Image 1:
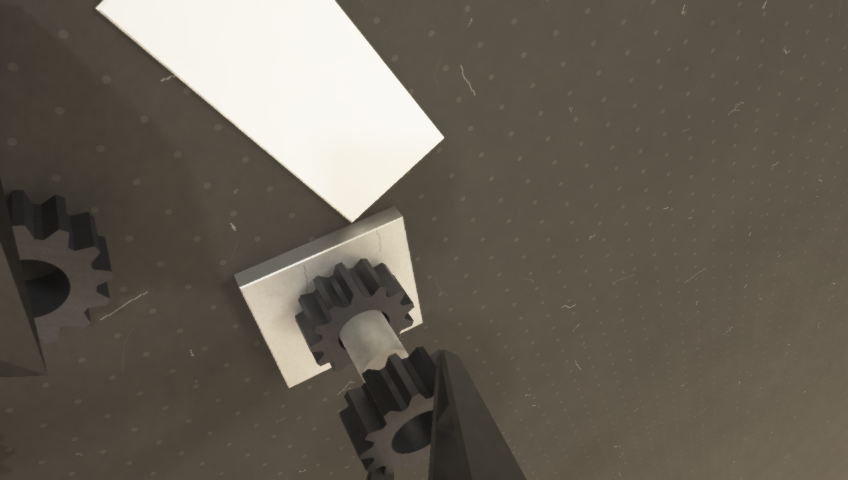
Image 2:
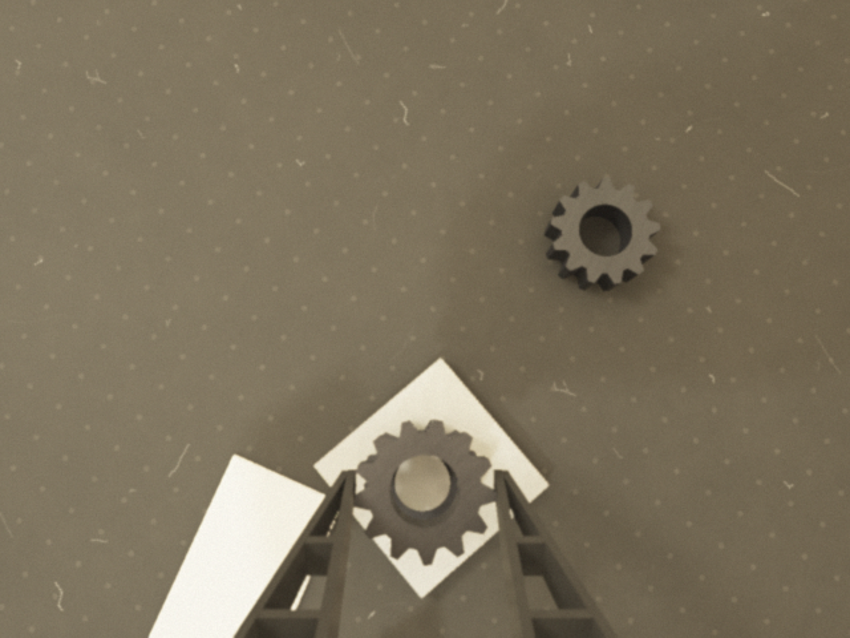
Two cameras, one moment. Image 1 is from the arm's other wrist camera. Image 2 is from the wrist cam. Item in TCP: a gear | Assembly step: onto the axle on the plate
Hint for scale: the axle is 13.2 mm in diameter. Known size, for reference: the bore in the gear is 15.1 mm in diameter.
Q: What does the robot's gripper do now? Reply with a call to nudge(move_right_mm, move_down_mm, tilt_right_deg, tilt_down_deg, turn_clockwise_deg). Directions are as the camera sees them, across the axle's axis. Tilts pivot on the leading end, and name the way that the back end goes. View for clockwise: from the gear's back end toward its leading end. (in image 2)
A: nudge(-0.4, -0.2, 0, 0, 0)
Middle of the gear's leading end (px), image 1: [398, 392]
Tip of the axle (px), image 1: [386, 368]
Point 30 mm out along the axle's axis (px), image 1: [442, 465]
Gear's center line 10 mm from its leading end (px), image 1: [415, 423]
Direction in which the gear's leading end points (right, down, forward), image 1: [-0.45, -0.58, 0.68]
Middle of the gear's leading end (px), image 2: [424, 485]
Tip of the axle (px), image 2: [422, 482]
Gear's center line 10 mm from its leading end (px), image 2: [424, 490]
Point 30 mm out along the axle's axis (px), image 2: [422, 494]
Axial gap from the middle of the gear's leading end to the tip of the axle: 7.8 mm
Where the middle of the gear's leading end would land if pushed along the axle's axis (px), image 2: [424, 483]
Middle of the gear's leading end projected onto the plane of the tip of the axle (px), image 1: [384, 369]
